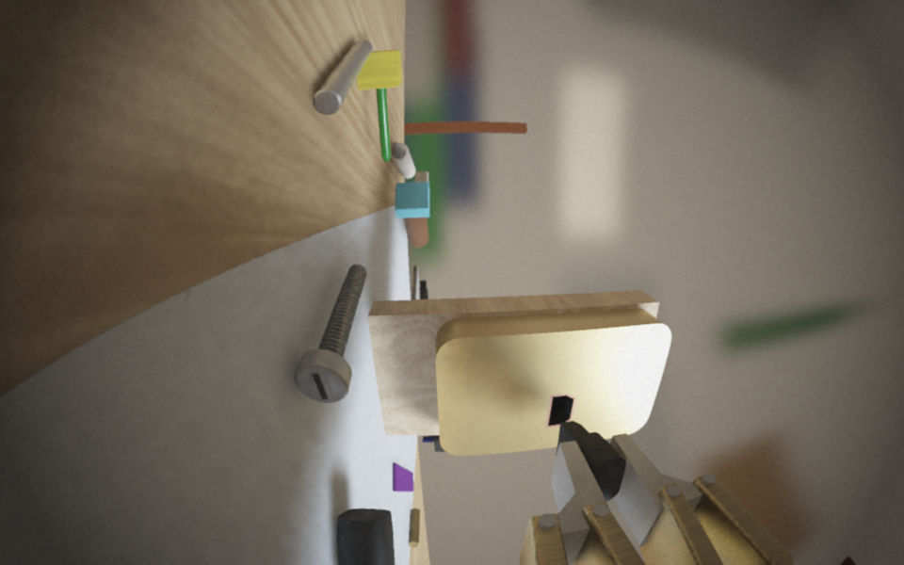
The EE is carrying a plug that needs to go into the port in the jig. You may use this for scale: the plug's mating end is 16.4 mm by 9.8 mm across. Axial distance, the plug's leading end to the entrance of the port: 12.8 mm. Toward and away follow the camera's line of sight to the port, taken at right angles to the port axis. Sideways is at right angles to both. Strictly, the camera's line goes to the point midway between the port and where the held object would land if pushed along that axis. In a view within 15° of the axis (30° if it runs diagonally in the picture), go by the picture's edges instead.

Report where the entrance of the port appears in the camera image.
(561, 410)
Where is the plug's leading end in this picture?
(568, 437)
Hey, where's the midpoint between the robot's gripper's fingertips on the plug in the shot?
(589, 458)
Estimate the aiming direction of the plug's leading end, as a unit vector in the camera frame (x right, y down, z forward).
[-0.13, -0.10, 0.99]
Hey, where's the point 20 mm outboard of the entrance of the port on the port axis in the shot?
(576, 441)
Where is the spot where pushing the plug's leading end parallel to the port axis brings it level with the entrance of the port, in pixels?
(559, 418)
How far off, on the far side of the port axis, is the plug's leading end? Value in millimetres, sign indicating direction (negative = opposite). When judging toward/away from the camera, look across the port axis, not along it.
4.0
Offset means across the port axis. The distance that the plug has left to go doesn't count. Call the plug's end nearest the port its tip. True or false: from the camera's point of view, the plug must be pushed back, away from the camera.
False
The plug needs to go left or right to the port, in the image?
Right
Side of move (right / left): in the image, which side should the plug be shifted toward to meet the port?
Right
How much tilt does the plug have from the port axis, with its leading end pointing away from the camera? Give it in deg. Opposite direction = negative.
8
